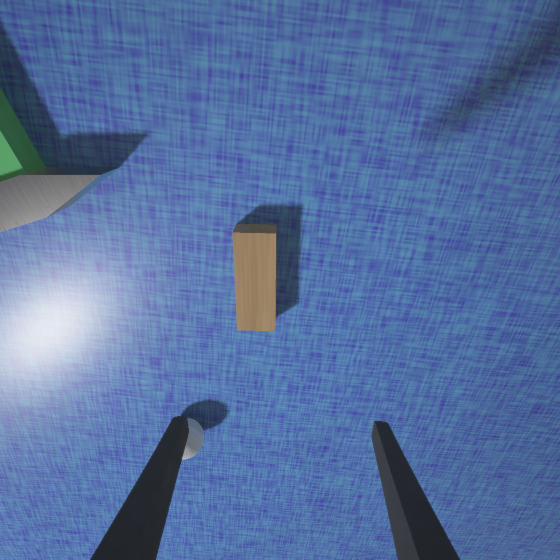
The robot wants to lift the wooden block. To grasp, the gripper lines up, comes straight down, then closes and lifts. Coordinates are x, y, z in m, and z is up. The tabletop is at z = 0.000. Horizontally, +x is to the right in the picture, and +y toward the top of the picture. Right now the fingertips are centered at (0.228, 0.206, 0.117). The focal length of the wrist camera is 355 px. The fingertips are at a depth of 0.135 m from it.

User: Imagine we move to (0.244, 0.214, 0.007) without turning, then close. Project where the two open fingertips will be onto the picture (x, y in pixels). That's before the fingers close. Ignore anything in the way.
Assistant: (253, 277) and (362, 279)

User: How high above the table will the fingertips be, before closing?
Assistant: 0.007 m

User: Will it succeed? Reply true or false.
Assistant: false

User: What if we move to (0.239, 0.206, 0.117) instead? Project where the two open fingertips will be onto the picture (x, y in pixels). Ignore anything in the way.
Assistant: (218, 423) and (403, 428)

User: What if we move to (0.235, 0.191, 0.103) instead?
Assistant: (217, 423) and (378, 427)

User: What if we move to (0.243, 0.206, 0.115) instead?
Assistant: (228, 418) and (410, 423)

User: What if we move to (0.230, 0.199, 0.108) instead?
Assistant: (200, 417) and (370, 421)
